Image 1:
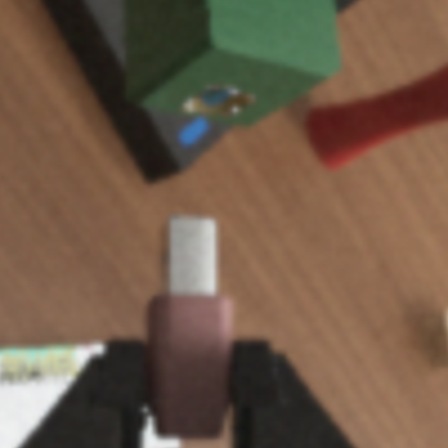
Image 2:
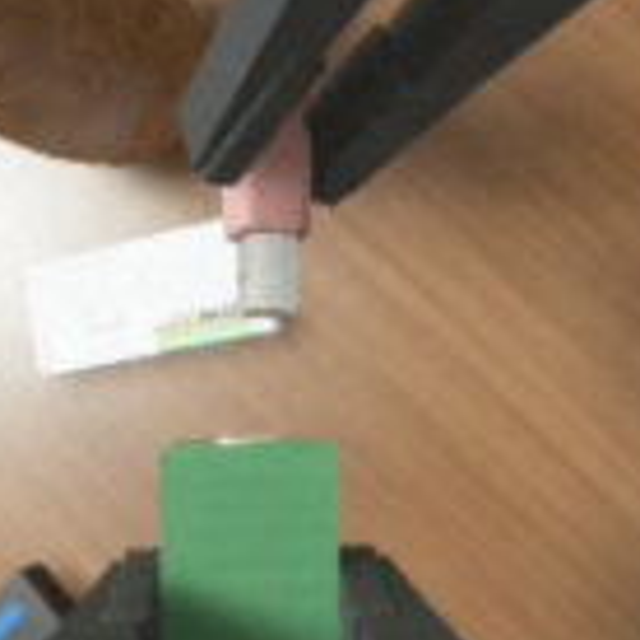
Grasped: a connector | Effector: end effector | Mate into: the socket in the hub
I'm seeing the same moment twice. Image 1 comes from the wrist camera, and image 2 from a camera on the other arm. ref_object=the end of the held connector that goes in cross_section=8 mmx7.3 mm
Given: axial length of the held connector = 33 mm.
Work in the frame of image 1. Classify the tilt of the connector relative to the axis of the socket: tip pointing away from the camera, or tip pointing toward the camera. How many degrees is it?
toward, 4°
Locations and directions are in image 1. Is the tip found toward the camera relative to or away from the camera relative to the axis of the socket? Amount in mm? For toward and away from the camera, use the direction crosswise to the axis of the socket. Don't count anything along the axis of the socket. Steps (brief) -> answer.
Image 1: tip at (187, 223), socket at (219, 102)
Image 2: tip at (265, 315), socket at (245, 439)
Let g be the gap along the axis, d the offset away from image 1's camera, and s the offset to the right in image 1
s ≈ -6.1 mm
In image 1 it looks 18.2 mm out along the axis: 0.91 g + 0.42 d + 0.01 s = 18.2
In image 2 it looks 3.3 mm across the axis (right is positive): -0.56 d - 0.83 s = 3.3
Solving: g = 18.6 mm, d = 3.1 mm
Answer: away, 3.1 mm
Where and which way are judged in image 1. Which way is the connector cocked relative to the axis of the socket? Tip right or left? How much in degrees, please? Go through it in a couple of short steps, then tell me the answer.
Tip at (187, 223)
30 mm back along its center line: (187, 418)
If it were straight, that would be at (200, 416)
The difference has a component of 13.2 px left
At about 6.72 px/mm, that's 13.2 / 6.72 = 2.0 mm
Its tail end leans asin(2.0 / 30) = 4° that way, so its tip points right
Answer: right, 4°
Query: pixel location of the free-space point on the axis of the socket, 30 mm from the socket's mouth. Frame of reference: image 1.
(232, 286)
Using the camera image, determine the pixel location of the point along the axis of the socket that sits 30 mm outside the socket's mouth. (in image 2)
(242, 235)
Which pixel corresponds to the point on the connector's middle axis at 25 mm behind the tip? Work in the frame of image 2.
(266, 158)
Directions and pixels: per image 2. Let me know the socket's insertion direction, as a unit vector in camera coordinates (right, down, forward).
[0.01, 0.99, 0.12]
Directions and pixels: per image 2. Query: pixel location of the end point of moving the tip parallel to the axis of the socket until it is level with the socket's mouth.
(266, 437)
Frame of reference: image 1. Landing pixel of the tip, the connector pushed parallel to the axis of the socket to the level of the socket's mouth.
(181, 113)
